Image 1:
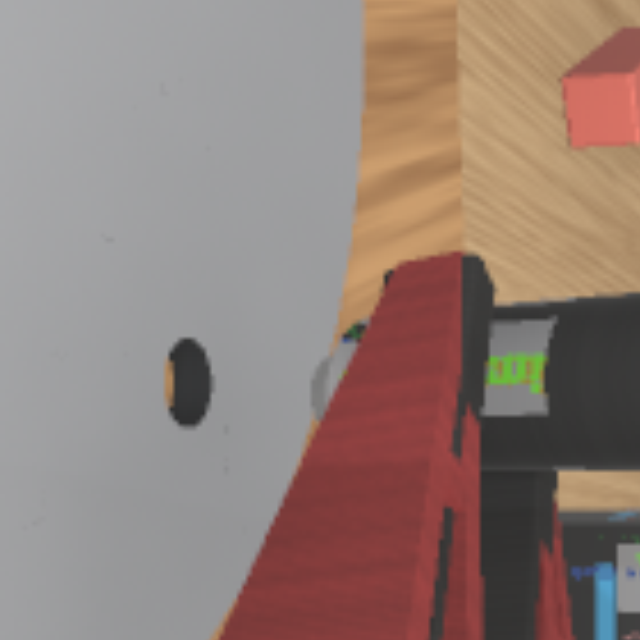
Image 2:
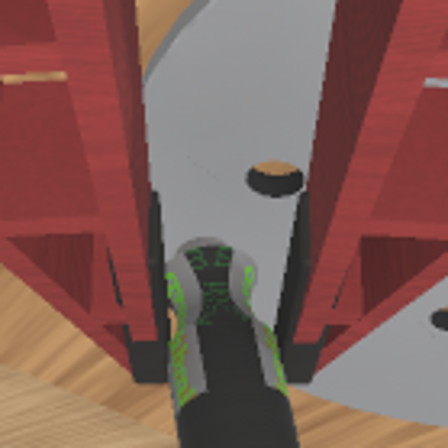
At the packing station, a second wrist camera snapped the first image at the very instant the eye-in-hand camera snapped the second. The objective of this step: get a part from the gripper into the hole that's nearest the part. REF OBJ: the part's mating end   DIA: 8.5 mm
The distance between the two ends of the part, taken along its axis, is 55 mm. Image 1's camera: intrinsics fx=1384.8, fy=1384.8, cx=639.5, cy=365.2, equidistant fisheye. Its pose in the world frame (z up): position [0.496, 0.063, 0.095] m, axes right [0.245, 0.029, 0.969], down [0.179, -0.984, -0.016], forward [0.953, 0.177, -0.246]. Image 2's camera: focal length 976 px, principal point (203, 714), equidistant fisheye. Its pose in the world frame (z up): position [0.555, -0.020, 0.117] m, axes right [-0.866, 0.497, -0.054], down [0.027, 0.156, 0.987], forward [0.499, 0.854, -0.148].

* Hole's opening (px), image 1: (188, 382)
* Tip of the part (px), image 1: (336, 395)
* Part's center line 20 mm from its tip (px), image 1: (501, 387)
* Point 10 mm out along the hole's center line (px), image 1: (277, 381)
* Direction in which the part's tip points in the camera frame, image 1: [-0.89, 0.05, 0.46]
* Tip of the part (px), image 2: (202, 254)
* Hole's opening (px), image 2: (275, 179)
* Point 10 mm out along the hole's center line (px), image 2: (273, 232)
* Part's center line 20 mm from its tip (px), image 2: (222, 360)
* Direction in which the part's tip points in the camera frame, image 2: [-0.14, -0.95, 0.27]
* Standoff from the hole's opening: 0.0101 m
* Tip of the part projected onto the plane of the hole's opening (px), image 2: (205, 203)
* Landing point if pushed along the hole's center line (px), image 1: (251, 395)
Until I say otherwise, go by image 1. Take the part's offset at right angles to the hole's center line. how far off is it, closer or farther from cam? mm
farther, 12.1 mm
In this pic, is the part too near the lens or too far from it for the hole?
Too far
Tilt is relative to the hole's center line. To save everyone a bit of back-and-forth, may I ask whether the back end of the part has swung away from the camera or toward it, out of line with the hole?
Toward
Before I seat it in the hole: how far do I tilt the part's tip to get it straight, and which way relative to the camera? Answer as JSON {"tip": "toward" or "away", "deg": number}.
{"tip": "toward", "deg": 13}
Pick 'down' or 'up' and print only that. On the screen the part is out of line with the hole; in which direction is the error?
down
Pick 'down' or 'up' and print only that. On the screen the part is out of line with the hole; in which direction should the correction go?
up
